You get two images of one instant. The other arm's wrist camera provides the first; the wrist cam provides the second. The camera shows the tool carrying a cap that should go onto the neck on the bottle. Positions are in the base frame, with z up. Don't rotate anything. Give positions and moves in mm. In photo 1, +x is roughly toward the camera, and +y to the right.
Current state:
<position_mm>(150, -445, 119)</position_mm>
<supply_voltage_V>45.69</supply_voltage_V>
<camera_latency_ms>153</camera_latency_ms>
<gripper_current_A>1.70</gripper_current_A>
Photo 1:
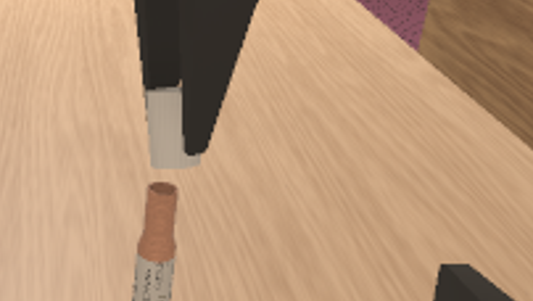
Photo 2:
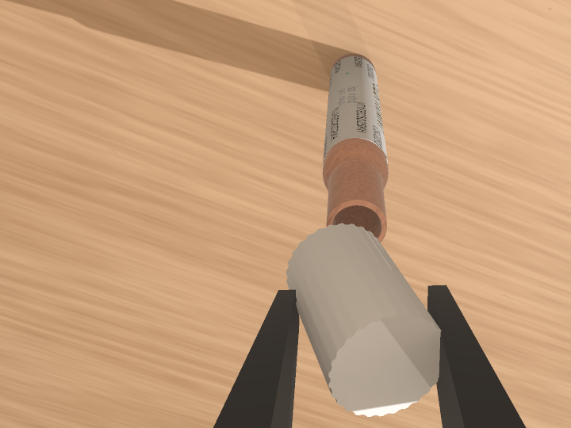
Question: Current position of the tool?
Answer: (150, -445, 119)
